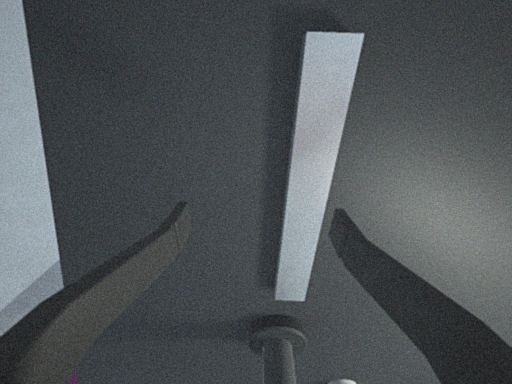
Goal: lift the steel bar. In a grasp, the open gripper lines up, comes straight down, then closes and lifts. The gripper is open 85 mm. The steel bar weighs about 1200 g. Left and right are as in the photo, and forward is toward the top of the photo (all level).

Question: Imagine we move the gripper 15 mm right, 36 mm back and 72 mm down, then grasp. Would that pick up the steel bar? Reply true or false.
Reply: false

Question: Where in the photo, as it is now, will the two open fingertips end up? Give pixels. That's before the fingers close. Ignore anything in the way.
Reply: [233, 204] and [318, 208]

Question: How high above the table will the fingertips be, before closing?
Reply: 9 mm

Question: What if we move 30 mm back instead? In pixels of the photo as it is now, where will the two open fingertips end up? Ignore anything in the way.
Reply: [196, 252] and [323, 258]

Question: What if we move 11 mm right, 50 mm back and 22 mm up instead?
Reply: [208, 302] and [345, 308]

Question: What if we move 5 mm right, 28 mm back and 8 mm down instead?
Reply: [206, 242] and [328, 248]

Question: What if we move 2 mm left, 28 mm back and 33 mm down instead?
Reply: [205, 221] and [310, 226]

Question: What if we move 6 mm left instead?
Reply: [180, 215] and [321, 222]

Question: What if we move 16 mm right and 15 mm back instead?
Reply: [218, 235] and [352, 241]

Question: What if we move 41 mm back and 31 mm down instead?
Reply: [208, 235] and [311, 239]

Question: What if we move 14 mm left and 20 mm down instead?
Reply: [178, 199] and [302, 204]
